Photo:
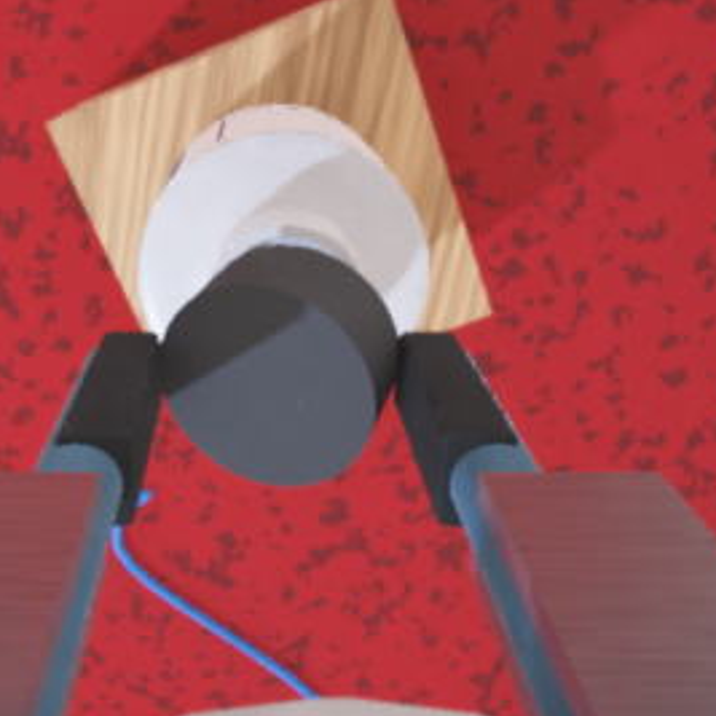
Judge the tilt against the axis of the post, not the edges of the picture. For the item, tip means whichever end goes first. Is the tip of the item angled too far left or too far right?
Too far right
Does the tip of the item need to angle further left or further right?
Further left
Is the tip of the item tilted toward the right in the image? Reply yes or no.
yes
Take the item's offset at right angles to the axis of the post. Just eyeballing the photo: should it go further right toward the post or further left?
It should go further left.
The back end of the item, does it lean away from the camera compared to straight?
Yes
